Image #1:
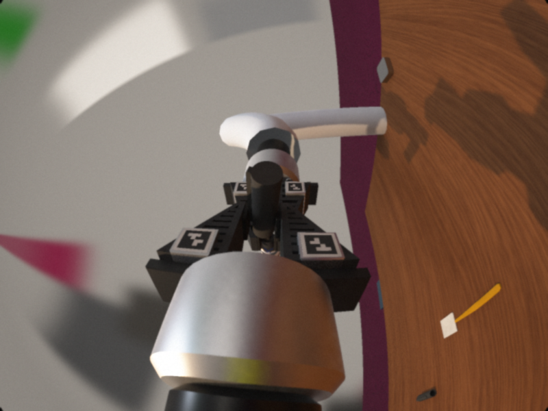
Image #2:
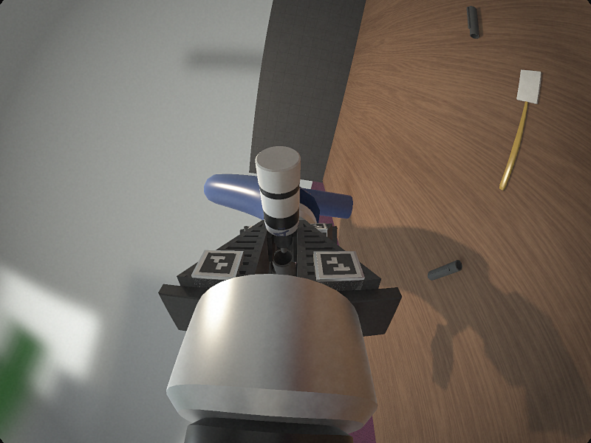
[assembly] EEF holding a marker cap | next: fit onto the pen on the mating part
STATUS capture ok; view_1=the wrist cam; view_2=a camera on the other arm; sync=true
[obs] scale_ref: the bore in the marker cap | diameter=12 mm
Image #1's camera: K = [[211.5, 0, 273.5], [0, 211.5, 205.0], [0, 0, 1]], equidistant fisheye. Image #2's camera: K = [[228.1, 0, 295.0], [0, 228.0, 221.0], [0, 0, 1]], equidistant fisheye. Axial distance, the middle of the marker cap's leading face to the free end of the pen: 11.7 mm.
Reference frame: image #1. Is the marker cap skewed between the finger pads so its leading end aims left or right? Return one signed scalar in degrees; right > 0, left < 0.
-3
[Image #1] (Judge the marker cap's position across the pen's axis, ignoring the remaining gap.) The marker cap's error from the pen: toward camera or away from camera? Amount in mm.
Toward camera, 1.6 mm.
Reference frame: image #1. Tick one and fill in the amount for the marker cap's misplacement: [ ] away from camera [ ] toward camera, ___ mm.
Toward camera, 1.6 mm
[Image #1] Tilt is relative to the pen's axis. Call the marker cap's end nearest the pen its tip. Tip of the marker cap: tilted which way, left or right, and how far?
7° to the left
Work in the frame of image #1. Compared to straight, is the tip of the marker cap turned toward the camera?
Yes
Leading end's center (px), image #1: [263, 228]
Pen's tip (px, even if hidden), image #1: [266, 231]
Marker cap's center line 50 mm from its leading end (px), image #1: [266, 182]
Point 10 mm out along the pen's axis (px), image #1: [265, 226]
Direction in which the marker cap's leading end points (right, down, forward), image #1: [-0.07, 0.54, 0.84]
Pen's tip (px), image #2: [284, 250]
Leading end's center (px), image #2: [282, 257]
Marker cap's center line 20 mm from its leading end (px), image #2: [286, 273]
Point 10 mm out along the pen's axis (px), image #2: [284, 258]
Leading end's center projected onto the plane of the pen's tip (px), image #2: [281, 247]
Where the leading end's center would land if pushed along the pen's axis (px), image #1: [264, 234]
